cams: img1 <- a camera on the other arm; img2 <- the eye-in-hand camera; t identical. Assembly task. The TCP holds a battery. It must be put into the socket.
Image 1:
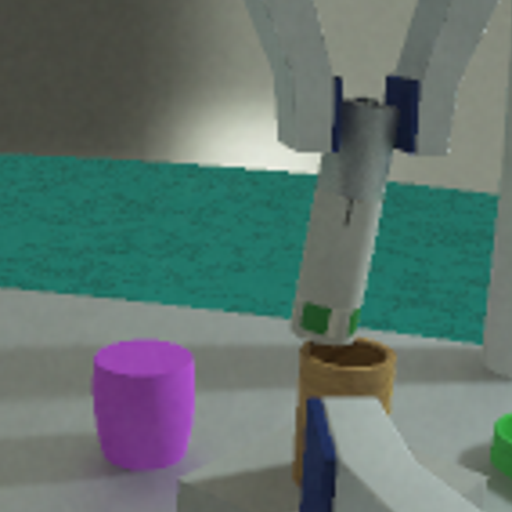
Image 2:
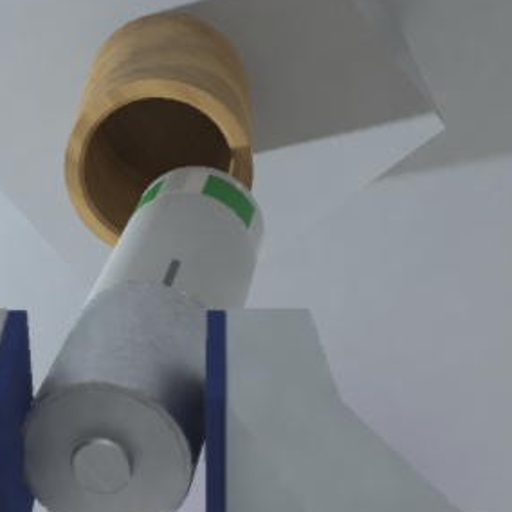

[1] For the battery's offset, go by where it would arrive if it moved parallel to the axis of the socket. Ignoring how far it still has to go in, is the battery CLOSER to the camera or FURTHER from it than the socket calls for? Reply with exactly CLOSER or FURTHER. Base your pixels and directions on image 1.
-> FURTHER

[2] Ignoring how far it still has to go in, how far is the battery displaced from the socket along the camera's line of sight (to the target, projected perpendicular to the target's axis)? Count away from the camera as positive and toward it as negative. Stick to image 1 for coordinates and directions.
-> +5.1 mm

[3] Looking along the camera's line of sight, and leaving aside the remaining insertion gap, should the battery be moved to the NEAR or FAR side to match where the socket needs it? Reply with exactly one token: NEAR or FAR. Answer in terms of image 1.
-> NEAR

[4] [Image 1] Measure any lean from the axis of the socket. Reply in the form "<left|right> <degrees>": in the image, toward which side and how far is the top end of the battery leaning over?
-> right 7

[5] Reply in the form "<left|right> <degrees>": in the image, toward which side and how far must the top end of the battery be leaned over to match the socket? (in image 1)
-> left 7

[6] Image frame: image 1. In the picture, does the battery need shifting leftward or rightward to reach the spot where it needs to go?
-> It needs shifting rightward.

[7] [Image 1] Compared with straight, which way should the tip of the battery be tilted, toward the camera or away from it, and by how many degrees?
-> Away from the camera, 2°

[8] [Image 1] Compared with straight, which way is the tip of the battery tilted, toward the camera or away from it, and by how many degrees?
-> Toward the camera, 2°
